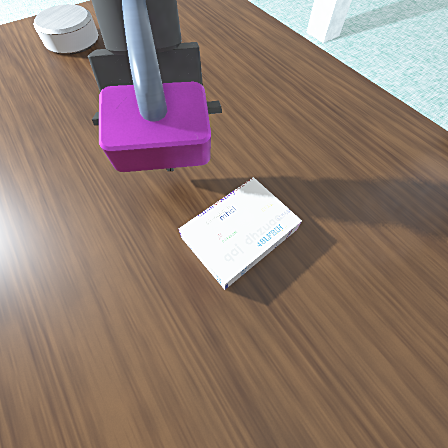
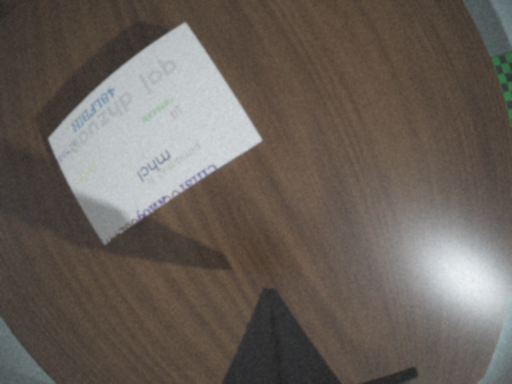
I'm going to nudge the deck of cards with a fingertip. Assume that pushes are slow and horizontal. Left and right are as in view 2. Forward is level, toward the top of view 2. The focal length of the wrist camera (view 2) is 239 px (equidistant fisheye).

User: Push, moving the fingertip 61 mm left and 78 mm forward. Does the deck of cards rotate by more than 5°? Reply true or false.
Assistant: false
